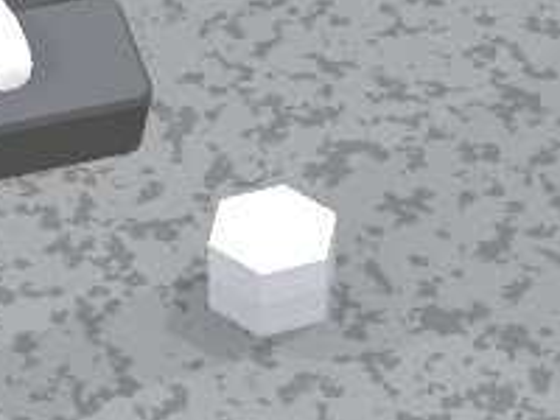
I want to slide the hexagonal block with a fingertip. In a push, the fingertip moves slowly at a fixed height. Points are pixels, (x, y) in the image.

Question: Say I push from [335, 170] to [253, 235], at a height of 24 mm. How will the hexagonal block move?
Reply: It slides, and turns counterclockwise by about 30° (seen from above).
